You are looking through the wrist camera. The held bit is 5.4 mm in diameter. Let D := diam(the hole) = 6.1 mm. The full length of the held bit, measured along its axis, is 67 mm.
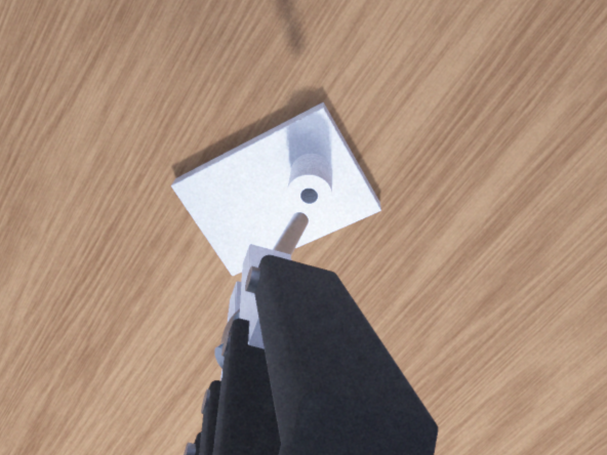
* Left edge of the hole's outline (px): (300, 194)
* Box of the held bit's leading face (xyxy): [293, 212, 307, 225]

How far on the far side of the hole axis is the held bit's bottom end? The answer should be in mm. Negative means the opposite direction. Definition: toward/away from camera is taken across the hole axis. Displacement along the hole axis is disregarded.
-2
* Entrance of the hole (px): (309, 195)
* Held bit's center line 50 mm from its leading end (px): (248, 311)

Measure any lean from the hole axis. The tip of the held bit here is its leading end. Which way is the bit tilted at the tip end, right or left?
Right

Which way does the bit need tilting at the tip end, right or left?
Left

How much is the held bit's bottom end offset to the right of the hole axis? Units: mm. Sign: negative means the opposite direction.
-2

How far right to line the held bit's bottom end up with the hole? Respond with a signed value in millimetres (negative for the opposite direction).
2
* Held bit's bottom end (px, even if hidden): (300, 219)
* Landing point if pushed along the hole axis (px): (304, 189)

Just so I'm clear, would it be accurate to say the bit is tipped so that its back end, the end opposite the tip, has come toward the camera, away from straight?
Yes
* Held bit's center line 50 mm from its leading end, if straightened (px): (287, 326)
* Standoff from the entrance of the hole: 21 mm
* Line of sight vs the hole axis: 26.4 degrees
